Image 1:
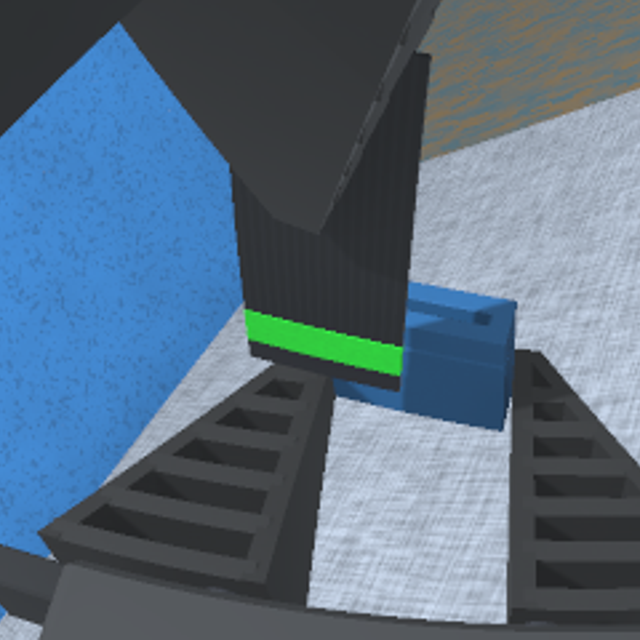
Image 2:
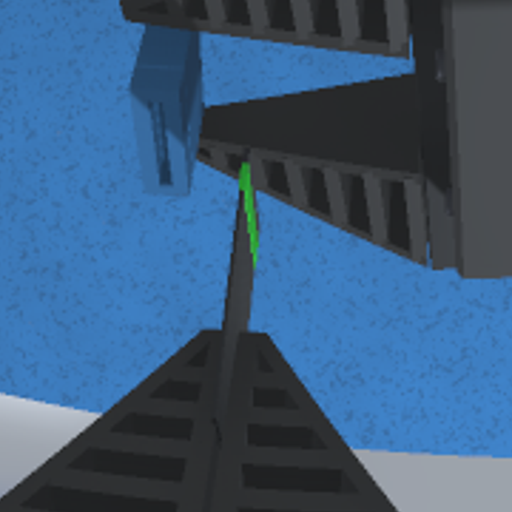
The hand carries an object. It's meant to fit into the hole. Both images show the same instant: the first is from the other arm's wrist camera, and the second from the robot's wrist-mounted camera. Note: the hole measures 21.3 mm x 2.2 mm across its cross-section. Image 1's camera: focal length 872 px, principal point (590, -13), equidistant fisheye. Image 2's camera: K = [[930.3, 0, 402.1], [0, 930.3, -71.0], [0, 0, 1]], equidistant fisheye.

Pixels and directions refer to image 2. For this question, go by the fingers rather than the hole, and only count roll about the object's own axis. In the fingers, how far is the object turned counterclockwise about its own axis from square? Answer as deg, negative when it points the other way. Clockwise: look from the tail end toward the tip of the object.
4
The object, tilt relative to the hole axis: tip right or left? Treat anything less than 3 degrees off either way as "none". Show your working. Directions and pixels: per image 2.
Tip at (252, 189)
30 mm back along its center line: (236, 324)
If it were straight, that would be at (238, 335)
The difference has a component of 3.9 px left
At about 6.48 px/mm, that's 3.9 / 6.48 = 0.6 mm
Its tail end leans asin(0.6 / 30) = 1° that way, so its tip points right
Answer: none
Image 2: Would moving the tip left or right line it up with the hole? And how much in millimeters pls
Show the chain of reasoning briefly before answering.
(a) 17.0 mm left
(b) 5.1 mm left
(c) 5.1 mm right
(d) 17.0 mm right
Tip at (252, 189), hole at (160, 146)
Gap along the axis ≈ 1.7 mm
Pushed straight in, it lands at (253, 182)
Its miss has a component of 97.1 px right
Scale that way ≈ 5.7 px/mm
Offset = 97.1 / 5.7 = 17.0 mm
Answer: a
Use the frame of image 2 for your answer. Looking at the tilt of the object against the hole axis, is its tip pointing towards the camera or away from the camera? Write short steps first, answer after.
Tip at (252, 189)
30 mm back along its center line: (236, 324)
If it were straight, that would be at (238, 335)
The difference has a component of 10.1 px towards the camera
At about 3.16 px/mm, that's 10.1 / 3.16 = 3.2 mm
Its tail end leans asin(3.2 / 30) = 6° that way, so its tip points away from the camera
Answer: Away
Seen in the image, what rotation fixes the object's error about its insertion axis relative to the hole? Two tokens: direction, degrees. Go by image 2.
clockwise 4
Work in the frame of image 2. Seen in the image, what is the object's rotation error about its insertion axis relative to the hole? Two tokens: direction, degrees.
anticlockwise 4
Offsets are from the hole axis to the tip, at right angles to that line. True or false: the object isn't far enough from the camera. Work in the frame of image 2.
False
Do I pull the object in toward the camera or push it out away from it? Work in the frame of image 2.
Pull it in toward the camera, 5.6 mm.
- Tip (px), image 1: (324, 372)
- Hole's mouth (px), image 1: (416, 304)
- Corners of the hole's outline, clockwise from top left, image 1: (348, 284), (491, 313), (488, 324), (343, 294)
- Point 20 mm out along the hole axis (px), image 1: (409, 204)
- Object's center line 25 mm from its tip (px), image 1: (320, 246)
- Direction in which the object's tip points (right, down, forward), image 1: [-0.19, 0.85, 0.48]
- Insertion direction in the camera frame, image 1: [-0.09, 0.87, 0.48]
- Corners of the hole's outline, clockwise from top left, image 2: (148, 102), (161, 103), (171, 185), (159, 184)
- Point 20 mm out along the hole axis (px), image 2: (142, 238)
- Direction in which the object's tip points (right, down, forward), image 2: [-0.04, -0.48, 0.88]
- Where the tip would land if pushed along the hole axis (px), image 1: (326, 379)
